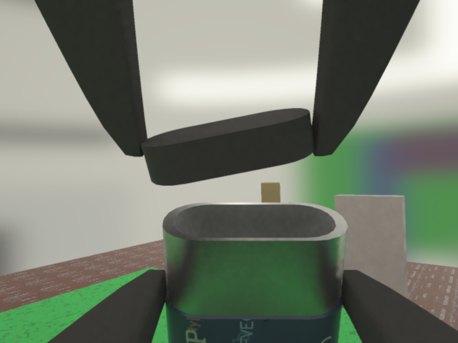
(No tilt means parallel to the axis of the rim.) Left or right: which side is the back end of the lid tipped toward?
Left
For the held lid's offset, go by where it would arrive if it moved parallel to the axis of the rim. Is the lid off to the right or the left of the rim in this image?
The left
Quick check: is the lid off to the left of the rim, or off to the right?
It's off to the left.
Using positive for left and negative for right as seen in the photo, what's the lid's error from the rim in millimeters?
+7.2 mm
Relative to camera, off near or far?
Far
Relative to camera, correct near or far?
Near
